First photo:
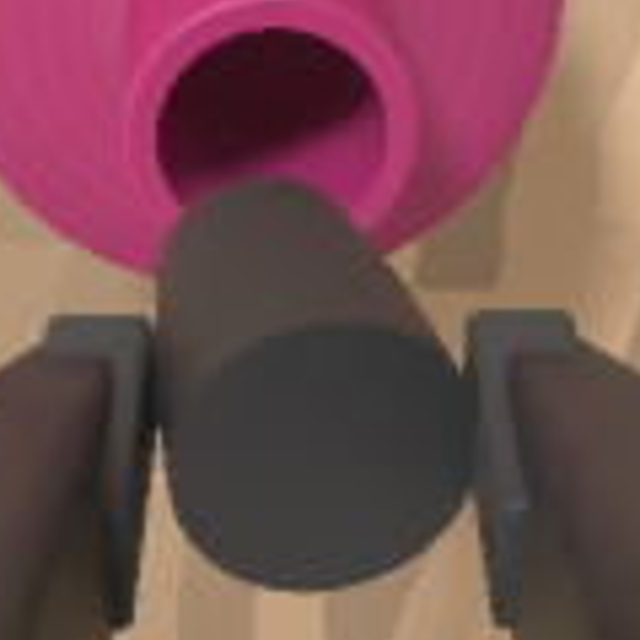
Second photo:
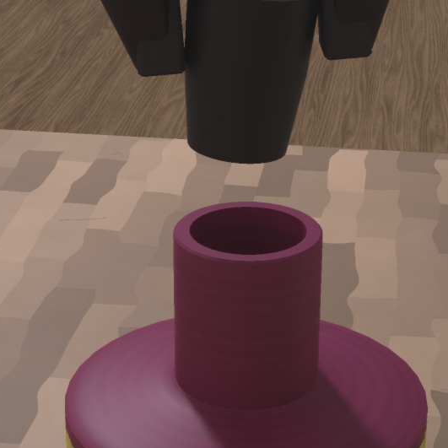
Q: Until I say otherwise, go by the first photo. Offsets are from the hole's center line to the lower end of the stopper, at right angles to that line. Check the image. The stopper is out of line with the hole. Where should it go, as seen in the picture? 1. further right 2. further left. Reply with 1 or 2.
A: 1
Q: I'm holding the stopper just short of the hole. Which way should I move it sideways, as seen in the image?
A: Right.
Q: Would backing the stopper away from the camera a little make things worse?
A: Yes
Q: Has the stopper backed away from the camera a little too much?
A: Yes
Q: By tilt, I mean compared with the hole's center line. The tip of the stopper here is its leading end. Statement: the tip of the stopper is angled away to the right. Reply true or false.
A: false
